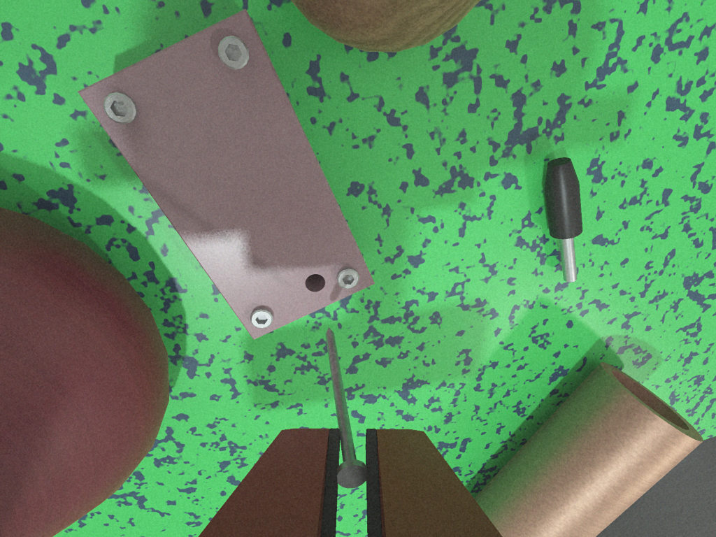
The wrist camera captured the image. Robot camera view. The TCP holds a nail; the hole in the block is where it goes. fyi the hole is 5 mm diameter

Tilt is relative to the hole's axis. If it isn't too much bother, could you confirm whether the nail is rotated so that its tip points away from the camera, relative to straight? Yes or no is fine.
Yes
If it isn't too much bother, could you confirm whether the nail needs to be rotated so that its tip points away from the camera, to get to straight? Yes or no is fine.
No
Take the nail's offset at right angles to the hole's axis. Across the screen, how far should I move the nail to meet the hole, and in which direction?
1 mm to the left
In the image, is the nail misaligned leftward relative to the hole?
No
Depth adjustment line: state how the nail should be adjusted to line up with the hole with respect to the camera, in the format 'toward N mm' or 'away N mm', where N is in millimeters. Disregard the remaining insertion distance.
toward 8 mm
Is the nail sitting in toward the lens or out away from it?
out
